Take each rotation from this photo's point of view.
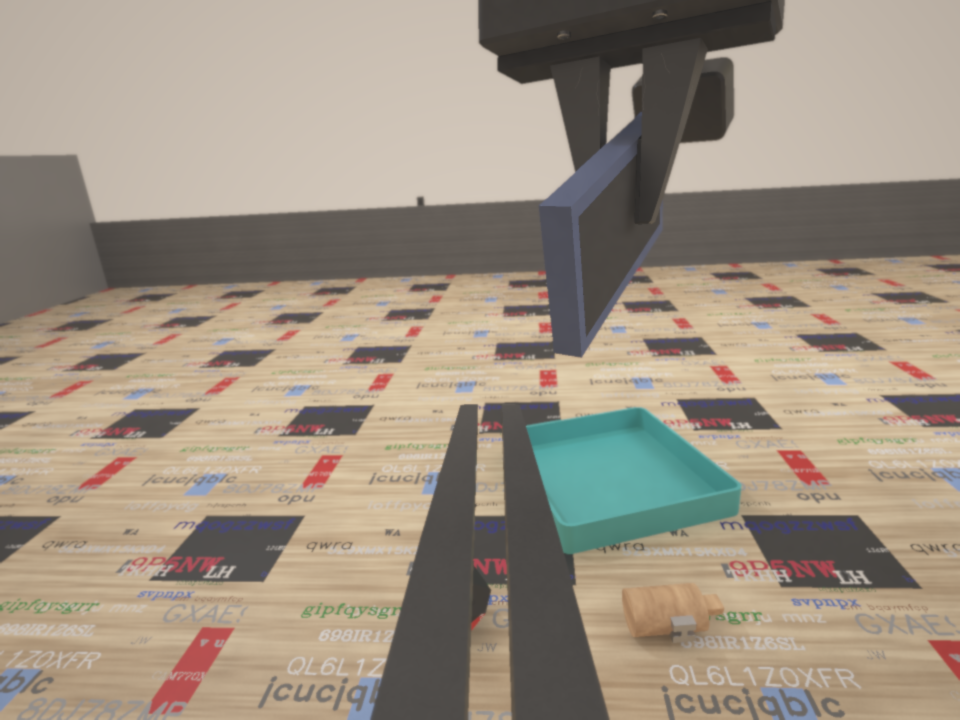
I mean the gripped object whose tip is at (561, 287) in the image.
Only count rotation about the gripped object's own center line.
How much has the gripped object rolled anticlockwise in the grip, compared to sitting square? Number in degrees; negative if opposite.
-4

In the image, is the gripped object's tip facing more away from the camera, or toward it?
toward

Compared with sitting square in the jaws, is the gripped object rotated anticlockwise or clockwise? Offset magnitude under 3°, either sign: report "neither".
clockwise
